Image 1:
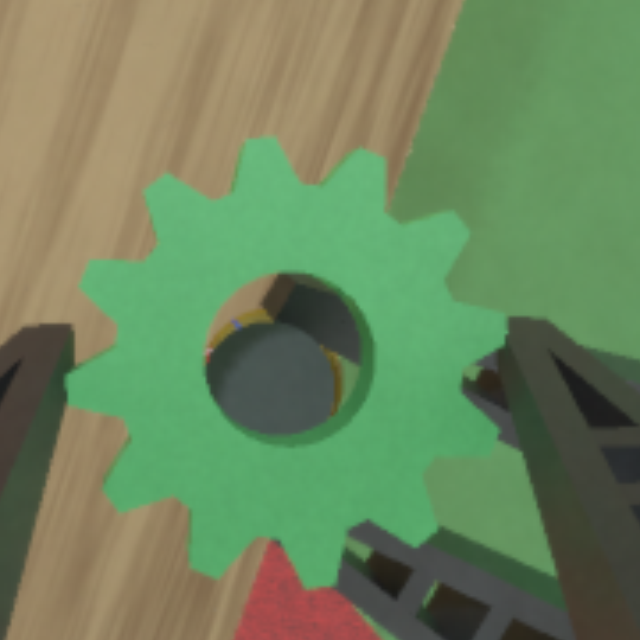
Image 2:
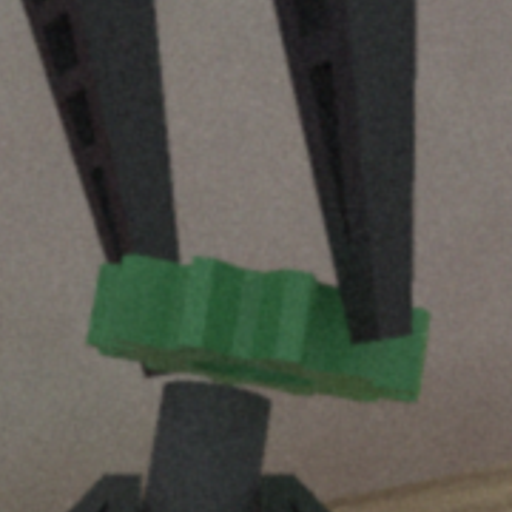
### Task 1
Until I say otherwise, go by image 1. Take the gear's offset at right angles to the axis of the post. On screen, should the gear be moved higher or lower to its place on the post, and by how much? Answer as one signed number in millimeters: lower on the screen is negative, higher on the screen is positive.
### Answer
-3.3 mm
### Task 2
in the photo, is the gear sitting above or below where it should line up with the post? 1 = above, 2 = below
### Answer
1
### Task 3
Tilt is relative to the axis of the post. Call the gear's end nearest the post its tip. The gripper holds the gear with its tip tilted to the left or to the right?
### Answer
The tip is tilted to the left.
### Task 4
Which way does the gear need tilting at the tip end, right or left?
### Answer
Right
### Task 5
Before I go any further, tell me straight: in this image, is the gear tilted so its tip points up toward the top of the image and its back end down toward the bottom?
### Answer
Yes
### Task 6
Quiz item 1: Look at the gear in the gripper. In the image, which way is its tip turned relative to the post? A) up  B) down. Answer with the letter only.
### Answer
A
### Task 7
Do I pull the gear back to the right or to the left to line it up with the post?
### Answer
left
